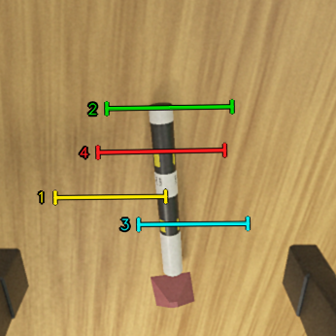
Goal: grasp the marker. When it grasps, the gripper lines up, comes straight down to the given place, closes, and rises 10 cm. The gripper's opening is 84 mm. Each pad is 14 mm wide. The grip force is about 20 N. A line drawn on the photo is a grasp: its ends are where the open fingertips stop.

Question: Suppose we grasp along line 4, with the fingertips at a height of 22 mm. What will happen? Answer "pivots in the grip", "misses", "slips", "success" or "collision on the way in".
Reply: misses
